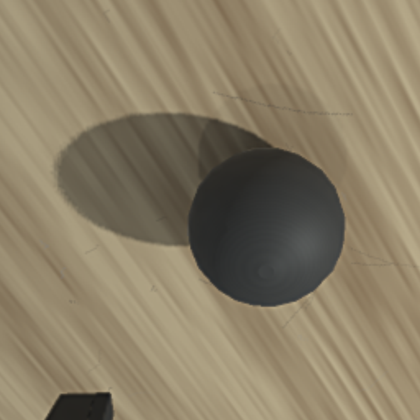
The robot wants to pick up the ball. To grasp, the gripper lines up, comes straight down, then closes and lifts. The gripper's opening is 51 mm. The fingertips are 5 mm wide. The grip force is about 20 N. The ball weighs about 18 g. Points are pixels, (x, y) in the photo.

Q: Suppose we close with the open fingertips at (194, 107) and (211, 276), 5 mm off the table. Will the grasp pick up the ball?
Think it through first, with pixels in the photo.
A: Way in: clear.
The fingers overlap it by 27 mm from their tips.
They meet a corner or a slope.
That's too steep for friction to hold.
Answer: No.
